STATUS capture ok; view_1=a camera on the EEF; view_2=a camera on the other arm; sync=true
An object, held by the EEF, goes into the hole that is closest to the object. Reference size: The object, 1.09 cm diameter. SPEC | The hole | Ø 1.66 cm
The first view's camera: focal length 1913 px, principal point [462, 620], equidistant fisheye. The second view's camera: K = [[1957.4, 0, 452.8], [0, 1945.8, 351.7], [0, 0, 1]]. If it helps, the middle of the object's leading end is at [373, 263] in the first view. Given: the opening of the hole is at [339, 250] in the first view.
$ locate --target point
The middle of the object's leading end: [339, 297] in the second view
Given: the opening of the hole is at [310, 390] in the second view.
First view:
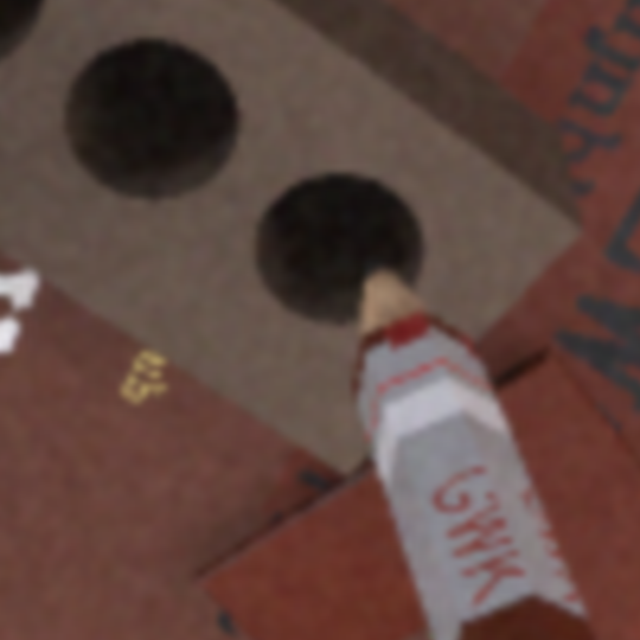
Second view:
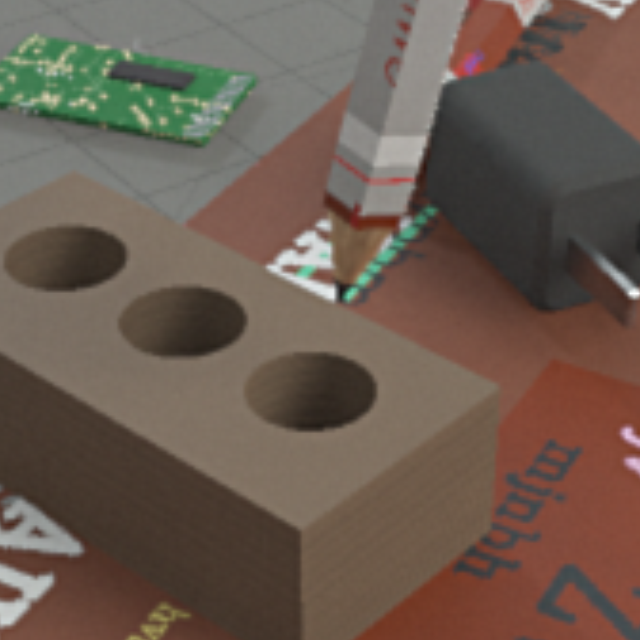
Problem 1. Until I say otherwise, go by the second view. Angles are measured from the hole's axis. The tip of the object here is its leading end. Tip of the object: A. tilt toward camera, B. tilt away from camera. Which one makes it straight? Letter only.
A
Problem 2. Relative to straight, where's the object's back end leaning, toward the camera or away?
It's leaning toward the camera.
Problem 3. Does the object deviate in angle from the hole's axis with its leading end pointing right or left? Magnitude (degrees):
Left, 11.1 deg
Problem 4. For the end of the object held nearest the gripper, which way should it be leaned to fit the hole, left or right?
left
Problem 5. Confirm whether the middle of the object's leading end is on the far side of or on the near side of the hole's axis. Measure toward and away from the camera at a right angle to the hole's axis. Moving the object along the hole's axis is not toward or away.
Far side
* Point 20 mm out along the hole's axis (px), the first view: [336, 353]
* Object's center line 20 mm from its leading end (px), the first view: [423, 395]
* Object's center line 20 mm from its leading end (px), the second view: [374, 172]
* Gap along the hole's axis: 11.2 mm
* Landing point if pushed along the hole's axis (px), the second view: [339, 370]
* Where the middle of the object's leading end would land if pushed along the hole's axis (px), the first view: [372, 210]
